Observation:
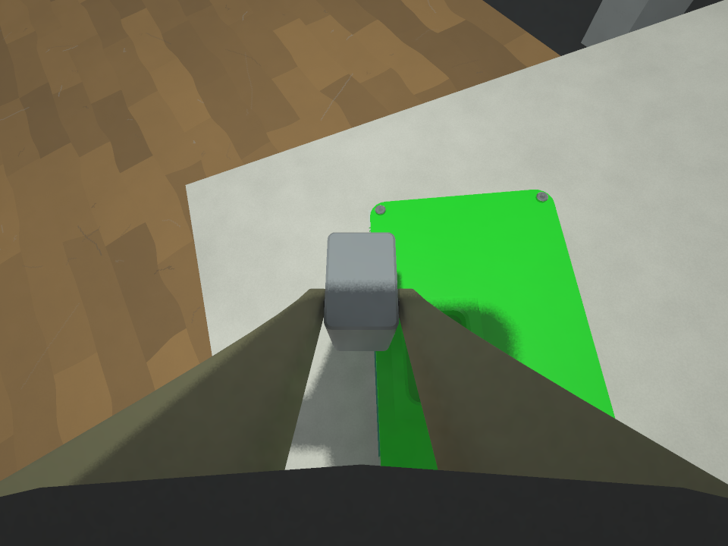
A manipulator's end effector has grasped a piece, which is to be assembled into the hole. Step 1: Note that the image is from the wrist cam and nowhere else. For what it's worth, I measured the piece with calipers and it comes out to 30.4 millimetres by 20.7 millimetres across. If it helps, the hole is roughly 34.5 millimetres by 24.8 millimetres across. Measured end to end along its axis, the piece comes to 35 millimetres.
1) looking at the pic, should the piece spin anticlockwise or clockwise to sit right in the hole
anticlockwise

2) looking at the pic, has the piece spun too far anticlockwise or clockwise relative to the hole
clockwise

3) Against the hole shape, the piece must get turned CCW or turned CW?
CCW

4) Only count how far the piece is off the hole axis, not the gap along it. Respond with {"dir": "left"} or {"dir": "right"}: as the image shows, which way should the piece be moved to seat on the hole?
{"dir": "right"}

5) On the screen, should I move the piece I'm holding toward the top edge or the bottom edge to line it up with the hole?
bottom

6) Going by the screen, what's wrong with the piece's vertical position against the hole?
It's high

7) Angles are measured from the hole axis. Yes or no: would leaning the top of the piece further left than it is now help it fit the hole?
yes

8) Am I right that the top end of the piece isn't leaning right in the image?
No

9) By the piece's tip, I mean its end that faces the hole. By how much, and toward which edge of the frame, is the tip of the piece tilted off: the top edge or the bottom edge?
2° toward the bottom edge

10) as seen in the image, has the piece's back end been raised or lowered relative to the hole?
it's been raised.
